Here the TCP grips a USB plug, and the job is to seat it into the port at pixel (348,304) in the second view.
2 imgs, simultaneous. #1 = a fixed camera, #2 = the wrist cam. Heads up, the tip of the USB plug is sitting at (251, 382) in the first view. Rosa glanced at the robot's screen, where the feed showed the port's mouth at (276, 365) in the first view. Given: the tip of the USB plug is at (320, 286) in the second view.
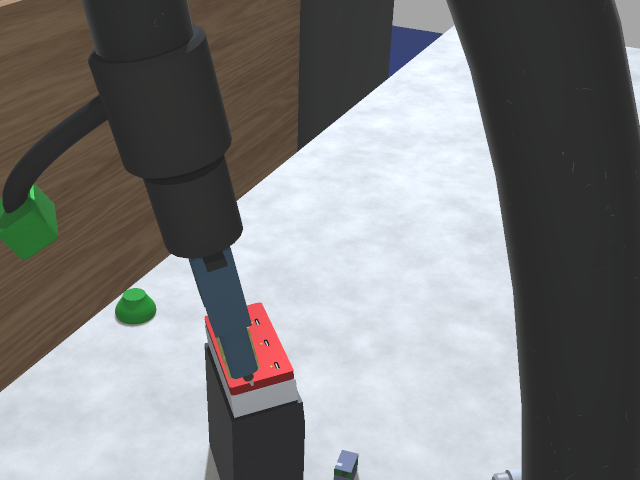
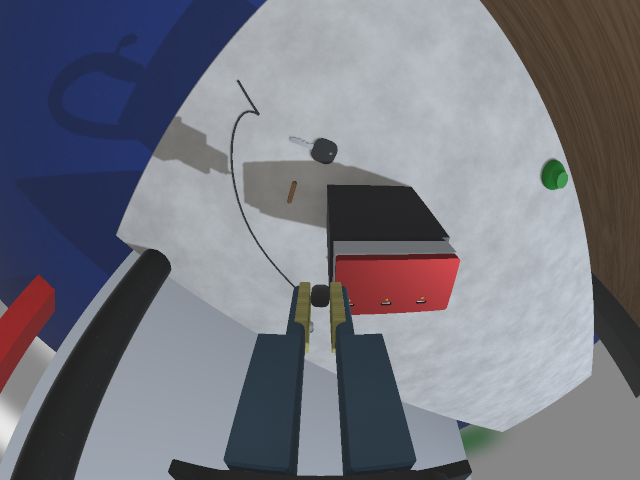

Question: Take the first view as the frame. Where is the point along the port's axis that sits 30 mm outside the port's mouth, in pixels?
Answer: (272, 334)

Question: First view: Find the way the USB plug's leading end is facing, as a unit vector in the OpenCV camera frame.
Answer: [0.29, 0.75, 0.59]

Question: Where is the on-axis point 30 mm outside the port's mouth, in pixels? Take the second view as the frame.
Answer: (352, 332)

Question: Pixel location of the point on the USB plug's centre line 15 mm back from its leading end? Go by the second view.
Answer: (320, 294)

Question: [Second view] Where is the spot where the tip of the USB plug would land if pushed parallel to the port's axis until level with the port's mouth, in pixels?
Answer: (320, 278)

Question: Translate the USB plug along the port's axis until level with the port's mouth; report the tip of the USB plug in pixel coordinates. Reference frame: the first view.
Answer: (253, 391)

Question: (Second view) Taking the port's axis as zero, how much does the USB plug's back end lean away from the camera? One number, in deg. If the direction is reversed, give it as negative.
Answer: -14

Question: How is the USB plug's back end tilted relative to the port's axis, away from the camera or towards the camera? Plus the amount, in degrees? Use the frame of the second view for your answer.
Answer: 14° towards

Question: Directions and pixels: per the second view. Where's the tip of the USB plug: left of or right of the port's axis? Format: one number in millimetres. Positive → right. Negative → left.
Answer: -19.2

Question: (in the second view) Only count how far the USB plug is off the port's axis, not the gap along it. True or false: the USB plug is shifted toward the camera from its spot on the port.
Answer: True

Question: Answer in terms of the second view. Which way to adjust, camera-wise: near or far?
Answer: Far.
